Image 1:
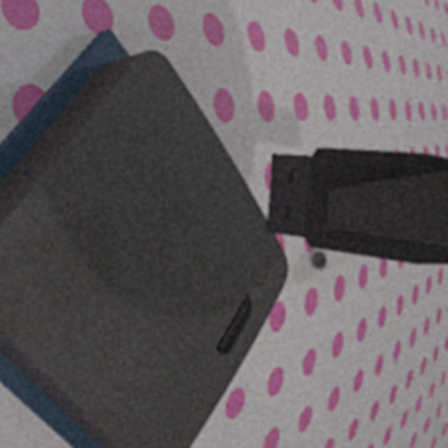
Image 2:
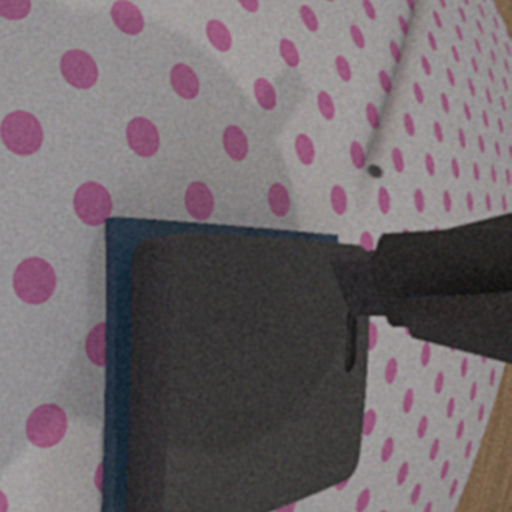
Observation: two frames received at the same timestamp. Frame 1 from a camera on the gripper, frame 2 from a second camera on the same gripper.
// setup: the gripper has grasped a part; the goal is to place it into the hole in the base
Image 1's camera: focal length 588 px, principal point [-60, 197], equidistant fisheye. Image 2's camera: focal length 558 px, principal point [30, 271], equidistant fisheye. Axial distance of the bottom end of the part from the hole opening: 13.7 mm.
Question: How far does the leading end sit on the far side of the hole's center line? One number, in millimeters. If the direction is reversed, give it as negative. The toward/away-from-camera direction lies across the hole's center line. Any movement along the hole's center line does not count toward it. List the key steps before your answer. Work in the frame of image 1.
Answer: Image 1: leading end at [274, 193], hole at [236, 326]
Image 2: leading end at [343, 281], hole at [351, 341]
Let g be the gap along the axis, d the offset away from image 1's camera, and s the offset downward in image 1
s ≈ -26.2 mm
In image 1 it looks 2.9 mm out along the axis: 0.81 g + 0.58 d + 0.07 s = 2.9
In image 2 it looks -11.1 mm across the axis (down is positive): -0.7 d + 0.71 s = -11.1
Solving: g = 13.5 mm, d = -10.7 mm
Final answer: -10.7

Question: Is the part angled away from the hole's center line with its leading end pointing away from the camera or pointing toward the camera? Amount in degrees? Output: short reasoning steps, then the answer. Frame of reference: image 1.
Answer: If it were straight, the part would be seen about 56° from end-on
It's seen about 63° from end-on
Its back end leans 63 - 56 = 7° away from the camera, so its leading end points toward the camera
Final answer: 7° toward

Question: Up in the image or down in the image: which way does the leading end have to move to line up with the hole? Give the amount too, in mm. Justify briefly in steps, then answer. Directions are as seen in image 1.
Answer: Leading end at [274, 193], hole at [236, 326]
Gap along the axis ≈ 13.7 mm
Pushed straight in, it lands at [217, 194]
Its miss has a component of 130.8 px up in the image
Scale that way ≈ 4.99 px/mm
Offset = 130.8 / 4.99 = 26.2 mm
Final answer: 26.2 mm down

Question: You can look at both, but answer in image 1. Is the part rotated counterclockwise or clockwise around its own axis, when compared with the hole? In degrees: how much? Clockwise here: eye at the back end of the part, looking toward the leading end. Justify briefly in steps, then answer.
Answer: Across its leading end, its midline runs from [270, 231] to [276, 154]
Matched to the hole, that would run from [259, 221] to [287, 166]
So it's rolled about 44° counterclockwise
Final answer: 44° counterclockwise

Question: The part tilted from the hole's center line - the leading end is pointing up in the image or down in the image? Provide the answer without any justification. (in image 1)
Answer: up
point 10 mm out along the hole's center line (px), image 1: [274, 333]
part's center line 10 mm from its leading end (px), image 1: [323, 197]
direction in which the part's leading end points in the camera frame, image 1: [-0.50, -0.09, 0.86]
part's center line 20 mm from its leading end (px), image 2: [442, 280]
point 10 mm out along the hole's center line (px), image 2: [386, 344]
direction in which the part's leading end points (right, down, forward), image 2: [-0.54, 0.02, 0.84]
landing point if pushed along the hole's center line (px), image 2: [289, 281]
